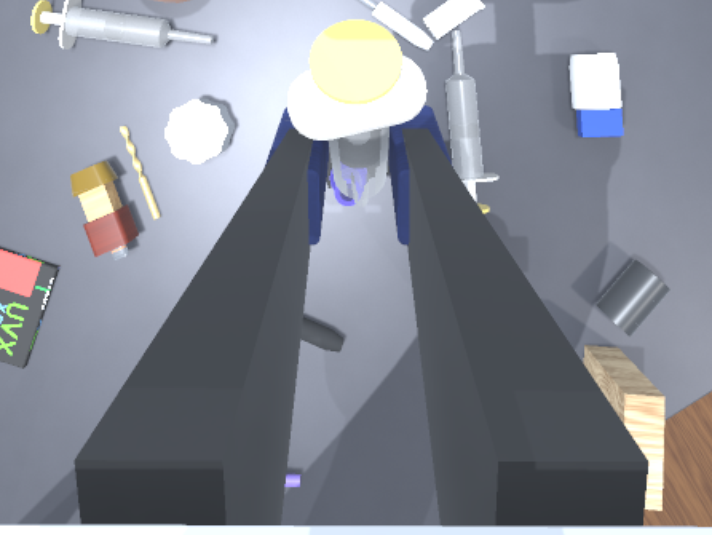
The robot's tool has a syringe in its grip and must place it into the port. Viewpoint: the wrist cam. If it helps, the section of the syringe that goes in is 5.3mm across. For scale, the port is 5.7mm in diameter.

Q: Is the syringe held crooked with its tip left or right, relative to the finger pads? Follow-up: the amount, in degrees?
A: right, 0.7°

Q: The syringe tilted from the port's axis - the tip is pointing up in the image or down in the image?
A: down

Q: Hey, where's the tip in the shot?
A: [360, 200]

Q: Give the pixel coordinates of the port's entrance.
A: [348, 192]

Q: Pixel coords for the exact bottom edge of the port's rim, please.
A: [348, 201]

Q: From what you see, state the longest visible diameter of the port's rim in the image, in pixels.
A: 18 px

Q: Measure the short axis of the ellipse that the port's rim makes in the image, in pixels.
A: 17 px

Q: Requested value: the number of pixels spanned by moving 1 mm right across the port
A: 3.1

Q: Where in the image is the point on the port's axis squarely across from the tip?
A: [347, 199]

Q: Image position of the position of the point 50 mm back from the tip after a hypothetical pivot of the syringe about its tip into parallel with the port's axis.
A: [362, 244]

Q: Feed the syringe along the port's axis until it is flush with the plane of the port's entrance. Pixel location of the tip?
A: [360, 193]
